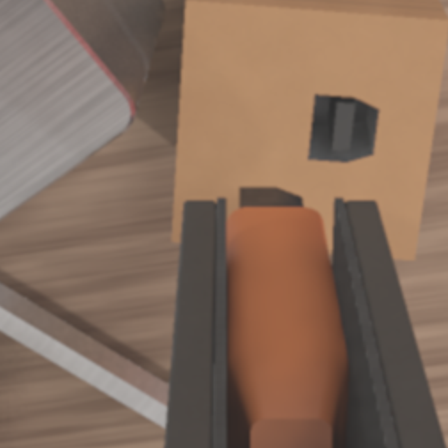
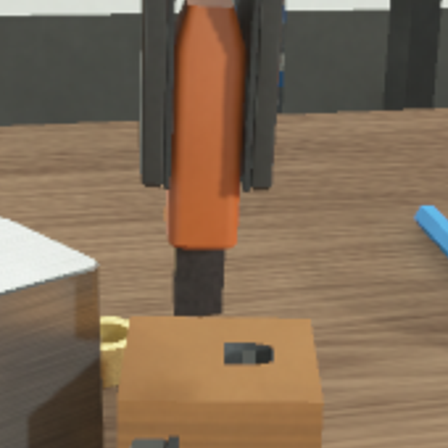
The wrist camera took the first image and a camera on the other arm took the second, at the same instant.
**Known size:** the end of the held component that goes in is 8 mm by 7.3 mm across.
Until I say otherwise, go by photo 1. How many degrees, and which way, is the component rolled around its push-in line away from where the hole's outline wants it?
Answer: 4° counterclockwise.

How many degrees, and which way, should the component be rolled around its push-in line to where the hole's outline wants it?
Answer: 4° clockwise.

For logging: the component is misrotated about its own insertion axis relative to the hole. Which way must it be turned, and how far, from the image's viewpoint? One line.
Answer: clockwise 4 degrees

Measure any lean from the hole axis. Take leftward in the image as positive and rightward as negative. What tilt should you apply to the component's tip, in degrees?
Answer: -2°

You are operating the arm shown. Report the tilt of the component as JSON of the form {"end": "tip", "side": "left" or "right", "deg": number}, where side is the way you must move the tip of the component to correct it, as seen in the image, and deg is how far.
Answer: {"end": "tip", "side": "right", "deg": 2}

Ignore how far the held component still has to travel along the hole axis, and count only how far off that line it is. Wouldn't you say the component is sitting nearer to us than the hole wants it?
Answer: No

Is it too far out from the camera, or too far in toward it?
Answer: Too far out from the camera, 5.8 mm.

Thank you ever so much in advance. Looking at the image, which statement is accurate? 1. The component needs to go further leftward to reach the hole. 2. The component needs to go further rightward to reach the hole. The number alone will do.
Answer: 2

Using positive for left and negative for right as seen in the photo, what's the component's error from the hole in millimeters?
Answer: +9.5 mm

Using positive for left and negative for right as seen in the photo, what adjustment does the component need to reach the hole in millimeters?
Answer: -9.5 mm
